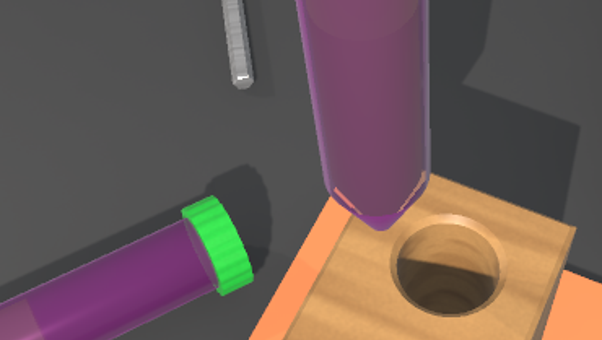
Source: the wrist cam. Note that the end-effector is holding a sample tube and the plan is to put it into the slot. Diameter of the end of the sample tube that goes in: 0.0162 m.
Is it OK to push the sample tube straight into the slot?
Not yet. Swing the sample tube's top 3.4° right, pivoting on its lower end. Move the sample tube 11.6 mm right and 2.0 mm closer to the camera. Then guide it straight in.

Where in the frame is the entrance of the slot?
(448, 264)

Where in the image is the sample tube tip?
(381, 220)

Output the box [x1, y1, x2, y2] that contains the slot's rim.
[396, 219, 500, 311]

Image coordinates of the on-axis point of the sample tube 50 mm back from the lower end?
(363, 12)

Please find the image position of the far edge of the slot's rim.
(451, 220)

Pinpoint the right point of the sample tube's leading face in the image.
(393, 221)

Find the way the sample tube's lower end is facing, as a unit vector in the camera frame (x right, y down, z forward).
[0.05, 0.57, 0.82]

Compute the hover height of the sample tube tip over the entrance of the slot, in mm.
8.7 mm

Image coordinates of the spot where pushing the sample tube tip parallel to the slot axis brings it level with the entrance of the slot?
(380, 247)

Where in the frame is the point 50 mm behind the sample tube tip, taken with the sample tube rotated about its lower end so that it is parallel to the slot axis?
(387, 9)

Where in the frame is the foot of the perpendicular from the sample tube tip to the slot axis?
(452, 237)

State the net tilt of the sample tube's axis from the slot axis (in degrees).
3.5°
